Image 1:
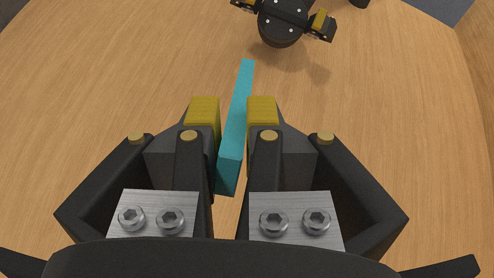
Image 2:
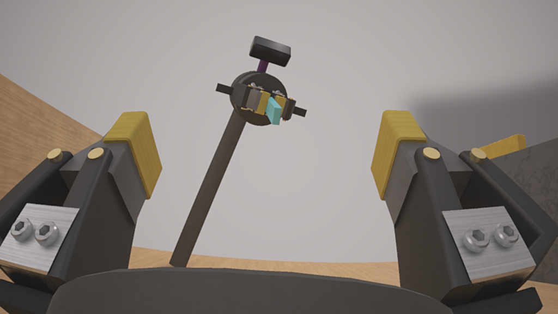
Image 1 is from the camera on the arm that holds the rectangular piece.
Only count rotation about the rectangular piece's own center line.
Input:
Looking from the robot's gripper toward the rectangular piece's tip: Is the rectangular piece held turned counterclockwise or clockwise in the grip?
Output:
Clockwise
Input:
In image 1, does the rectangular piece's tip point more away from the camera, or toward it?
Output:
Away
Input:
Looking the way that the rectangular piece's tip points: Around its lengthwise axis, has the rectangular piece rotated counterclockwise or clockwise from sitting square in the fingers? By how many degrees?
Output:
Clockwise, 11°
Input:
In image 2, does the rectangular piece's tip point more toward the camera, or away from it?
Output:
Toward
